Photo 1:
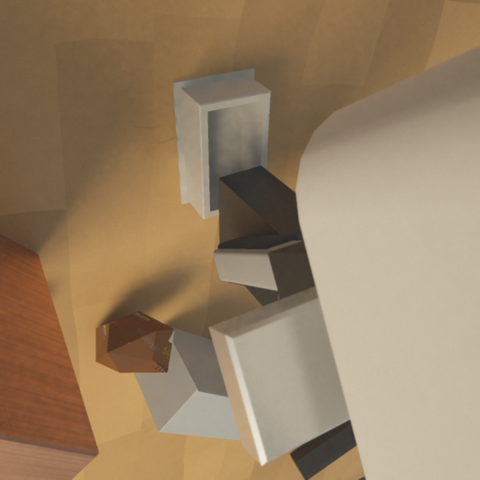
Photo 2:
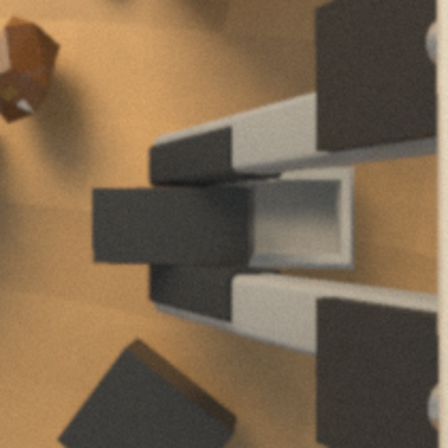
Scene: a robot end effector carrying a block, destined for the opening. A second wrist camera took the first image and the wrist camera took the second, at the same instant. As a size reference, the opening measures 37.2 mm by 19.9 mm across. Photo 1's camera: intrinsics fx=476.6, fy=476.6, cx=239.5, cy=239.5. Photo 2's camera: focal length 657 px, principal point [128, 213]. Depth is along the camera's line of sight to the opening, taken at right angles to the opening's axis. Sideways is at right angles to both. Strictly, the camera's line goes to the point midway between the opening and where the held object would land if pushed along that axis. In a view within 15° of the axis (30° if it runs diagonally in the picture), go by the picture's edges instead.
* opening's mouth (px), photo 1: [235, 158]
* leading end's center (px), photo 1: [239, 212]
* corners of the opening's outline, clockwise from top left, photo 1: [207, 111], [264, 100], [259, 198], [209, 211]
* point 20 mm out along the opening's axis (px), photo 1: [265, 187]
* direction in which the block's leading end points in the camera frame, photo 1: [-0.52, -0.54, 0.67]
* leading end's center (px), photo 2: [191, 217]
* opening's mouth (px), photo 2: [268, 216]
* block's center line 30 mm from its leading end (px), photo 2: [173, 224]
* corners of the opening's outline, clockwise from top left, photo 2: [199, 180], [341, 178], [341, 255], [199, 253]
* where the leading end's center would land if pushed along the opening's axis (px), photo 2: [192, 217]
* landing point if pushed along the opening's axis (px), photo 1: [235, 208]

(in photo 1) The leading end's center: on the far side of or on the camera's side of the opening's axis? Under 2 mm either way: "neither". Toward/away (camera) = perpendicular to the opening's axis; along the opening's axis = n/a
far side

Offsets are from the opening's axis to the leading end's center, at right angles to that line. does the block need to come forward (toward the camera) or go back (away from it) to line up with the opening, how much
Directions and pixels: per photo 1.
forward, 16.5 mm

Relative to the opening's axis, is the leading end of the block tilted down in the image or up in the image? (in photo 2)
up
